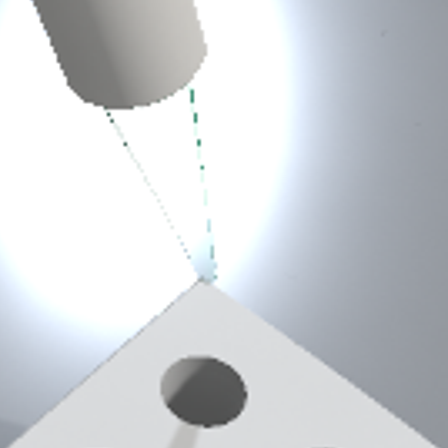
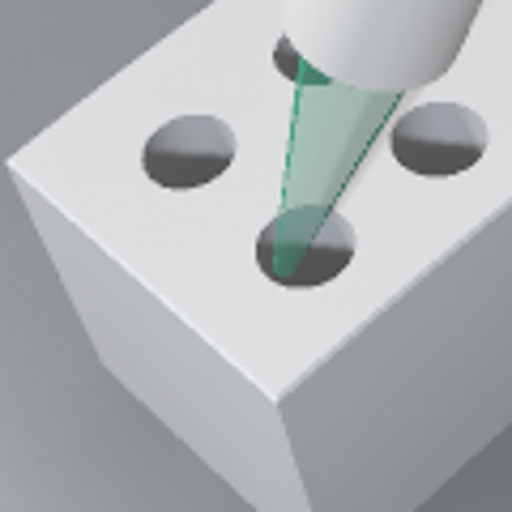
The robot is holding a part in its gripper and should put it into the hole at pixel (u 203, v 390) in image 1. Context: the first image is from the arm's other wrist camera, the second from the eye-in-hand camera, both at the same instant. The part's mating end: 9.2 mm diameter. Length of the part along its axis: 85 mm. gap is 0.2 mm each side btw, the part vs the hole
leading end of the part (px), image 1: [208, 277]
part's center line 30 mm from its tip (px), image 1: [142, 78]
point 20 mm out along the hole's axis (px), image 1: [232, 274]
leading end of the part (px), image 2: [283, 268]
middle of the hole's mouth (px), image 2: [305, 246]
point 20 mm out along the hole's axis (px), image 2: [273, 112]
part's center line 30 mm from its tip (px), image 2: [363, 45]
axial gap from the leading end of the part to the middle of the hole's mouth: 9 mm
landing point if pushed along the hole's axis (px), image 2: [298, 323]
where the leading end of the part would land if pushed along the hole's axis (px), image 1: [196, 328]

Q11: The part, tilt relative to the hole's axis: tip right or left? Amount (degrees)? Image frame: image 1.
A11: right, 18°

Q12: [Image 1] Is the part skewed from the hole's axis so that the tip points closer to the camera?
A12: no

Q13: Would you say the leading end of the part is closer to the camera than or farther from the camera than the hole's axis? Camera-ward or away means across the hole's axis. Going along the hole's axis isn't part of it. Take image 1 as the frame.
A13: farther
